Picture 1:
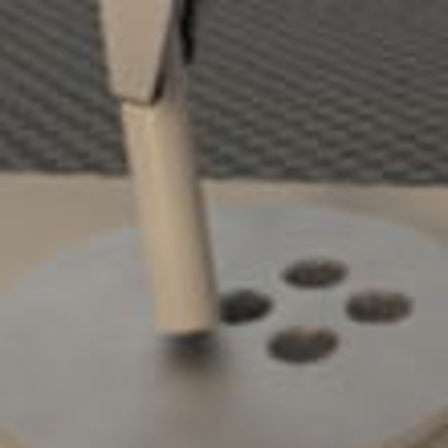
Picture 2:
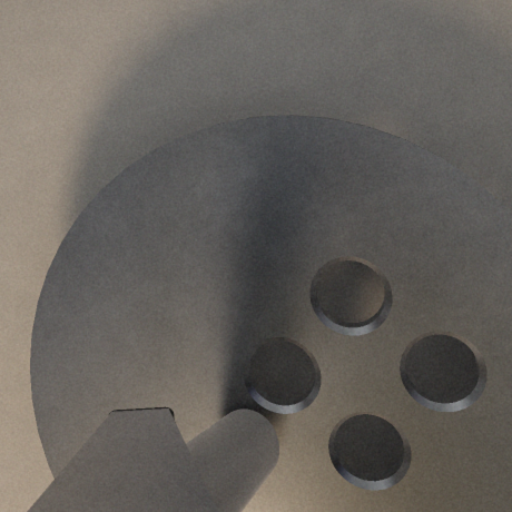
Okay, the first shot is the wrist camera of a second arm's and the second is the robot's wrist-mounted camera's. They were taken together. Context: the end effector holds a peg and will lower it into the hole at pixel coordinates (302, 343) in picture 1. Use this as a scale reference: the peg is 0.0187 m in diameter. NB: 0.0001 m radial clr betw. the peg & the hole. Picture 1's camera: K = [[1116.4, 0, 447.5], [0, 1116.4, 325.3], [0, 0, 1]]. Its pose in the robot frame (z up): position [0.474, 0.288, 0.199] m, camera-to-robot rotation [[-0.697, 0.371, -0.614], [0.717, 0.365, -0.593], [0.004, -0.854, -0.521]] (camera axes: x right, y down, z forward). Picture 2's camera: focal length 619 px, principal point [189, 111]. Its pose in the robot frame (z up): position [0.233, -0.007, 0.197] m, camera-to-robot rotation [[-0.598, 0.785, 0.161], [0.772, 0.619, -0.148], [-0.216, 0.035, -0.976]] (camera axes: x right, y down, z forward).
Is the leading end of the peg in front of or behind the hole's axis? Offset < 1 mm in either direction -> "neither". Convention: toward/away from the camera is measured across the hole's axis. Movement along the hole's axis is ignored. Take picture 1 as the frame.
behind
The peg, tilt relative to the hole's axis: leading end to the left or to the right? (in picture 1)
right
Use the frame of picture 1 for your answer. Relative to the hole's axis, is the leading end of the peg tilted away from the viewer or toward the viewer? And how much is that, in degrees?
toward, 18°
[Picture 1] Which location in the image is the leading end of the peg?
[190, 324]
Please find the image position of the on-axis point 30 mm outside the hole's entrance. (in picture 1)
[295, 253]
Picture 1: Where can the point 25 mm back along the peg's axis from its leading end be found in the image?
[177, 240]
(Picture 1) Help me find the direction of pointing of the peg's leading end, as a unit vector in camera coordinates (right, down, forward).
[0.10, 0.97, 0.24]
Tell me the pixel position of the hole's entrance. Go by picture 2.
[369, 450]
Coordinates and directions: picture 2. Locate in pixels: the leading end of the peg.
[246, 445]
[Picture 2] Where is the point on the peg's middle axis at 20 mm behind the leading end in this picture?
[226, 464]
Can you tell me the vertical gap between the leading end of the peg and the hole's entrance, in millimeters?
4.4 mm
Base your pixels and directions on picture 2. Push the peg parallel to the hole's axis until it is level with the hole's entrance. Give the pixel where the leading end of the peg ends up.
[248, 436]
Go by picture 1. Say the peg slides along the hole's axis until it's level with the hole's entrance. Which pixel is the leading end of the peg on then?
[191, 336]
